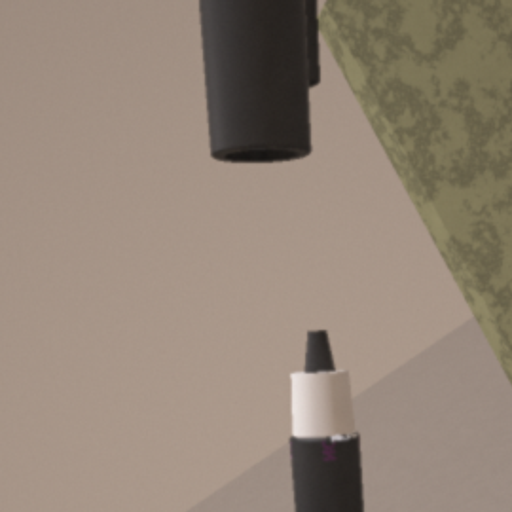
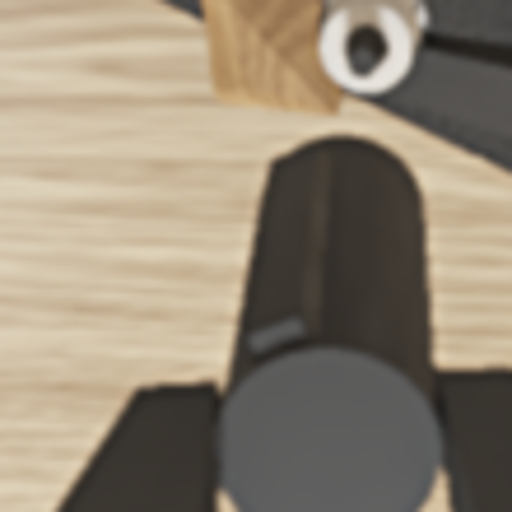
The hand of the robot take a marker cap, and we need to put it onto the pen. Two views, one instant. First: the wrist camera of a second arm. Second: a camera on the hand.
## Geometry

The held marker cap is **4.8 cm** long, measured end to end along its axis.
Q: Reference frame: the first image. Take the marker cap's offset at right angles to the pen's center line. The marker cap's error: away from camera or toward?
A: Toward the camera.
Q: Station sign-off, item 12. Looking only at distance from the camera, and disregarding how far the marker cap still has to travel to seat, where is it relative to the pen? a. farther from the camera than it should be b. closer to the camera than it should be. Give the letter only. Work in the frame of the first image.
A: b
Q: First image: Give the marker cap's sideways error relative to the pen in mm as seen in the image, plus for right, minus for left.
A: -6.4 mm
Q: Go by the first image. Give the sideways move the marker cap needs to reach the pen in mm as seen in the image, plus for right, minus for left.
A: +6.4 mm
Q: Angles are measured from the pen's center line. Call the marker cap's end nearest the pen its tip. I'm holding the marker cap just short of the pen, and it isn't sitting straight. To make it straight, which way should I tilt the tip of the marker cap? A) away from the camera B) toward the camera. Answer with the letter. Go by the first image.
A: B
